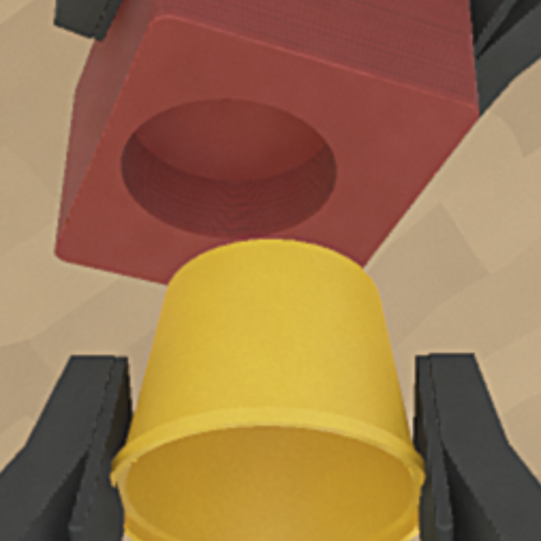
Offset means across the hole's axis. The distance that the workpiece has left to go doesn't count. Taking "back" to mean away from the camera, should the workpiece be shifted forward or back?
back
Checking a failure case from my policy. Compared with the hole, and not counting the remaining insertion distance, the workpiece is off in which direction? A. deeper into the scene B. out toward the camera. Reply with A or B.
B
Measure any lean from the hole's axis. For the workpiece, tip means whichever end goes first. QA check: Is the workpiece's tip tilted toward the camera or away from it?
The tip is tilted 2° away from the camera.
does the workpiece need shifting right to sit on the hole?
no
